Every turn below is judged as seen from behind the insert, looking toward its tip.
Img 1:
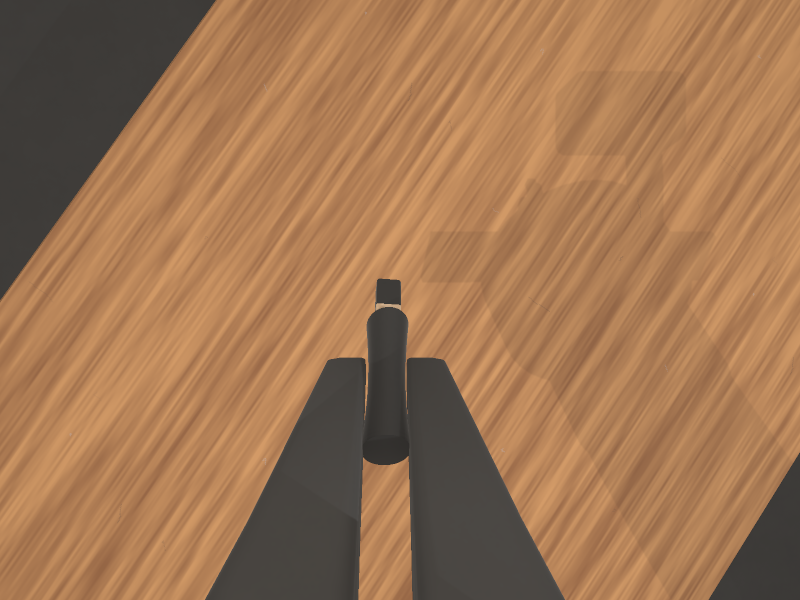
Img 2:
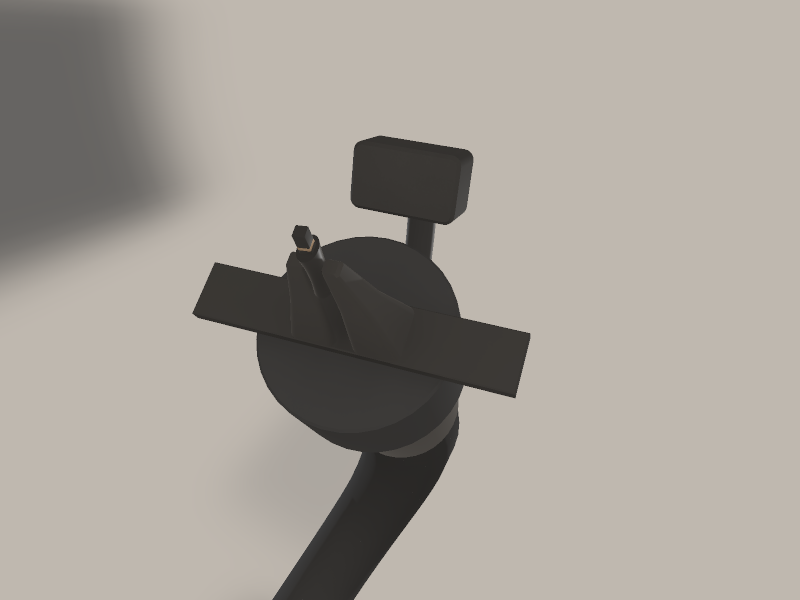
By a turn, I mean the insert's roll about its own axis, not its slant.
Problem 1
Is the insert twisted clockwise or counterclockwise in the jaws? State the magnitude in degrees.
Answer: clockwise, 5°
